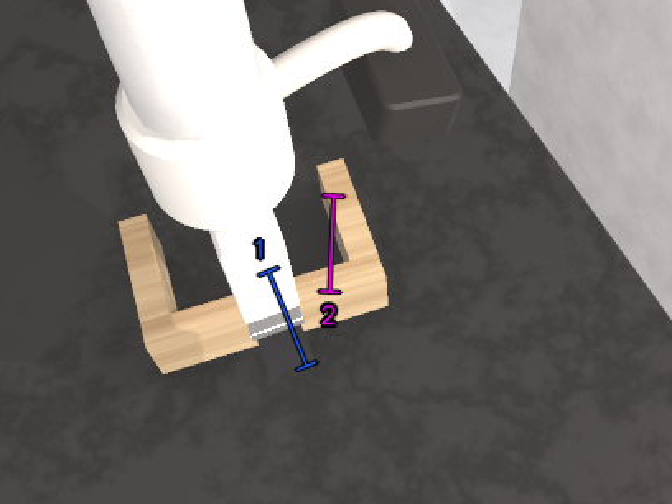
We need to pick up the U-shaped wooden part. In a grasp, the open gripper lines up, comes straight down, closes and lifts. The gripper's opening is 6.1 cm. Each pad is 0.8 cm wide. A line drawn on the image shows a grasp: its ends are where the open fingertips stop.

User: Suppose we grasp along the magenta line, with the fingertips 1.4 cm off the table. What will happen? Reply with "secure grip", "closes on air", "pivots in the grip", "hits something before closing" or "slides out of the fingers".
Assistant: hits something before closing
